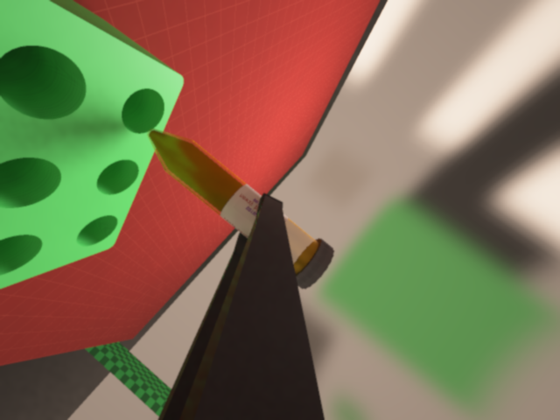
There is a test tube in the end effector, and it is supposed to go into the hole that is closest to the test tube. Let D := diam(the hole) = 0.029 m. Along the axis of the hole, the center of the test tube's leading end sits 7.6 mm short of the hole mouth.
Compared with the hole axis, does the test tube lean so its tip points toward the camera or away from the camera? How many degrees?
6 degrees toward

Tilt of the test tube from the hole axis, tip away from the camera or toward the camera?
toward

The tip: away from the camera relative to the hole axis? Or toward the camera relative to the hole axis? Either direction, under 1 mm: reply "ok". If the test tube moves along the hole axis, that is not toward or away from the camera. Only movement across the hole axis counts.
away

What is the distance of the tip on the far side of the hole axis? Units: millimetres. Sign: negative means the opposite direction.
+5.1

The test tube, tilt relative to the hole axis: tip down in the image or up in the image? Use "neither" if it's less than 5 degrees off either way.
neither
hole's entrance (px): [144, 112]
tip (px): [151, 132]
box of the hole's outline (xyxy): [121, 88, 164, 133]
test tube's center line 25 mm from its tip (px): [182, 158]
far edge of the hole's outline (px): [158, 123]
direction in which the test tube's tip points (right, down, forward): [-0.77, -0.63, -0.01]
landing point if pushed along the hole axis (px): [142, 126]
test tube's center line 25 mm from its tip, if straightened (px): [181, 156]
